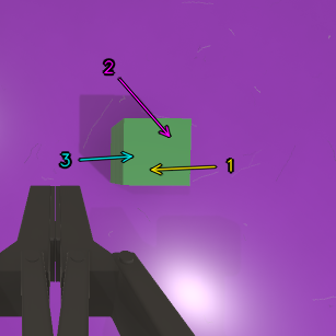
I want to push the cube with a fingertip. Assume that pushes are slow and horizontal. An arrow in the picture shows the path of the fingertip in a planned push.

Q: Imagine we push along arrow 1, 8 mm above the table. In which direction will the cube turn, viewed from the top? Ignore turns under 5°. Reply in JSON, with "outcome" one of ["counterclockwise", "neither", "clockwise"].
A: {"outcome": "clockwise"}
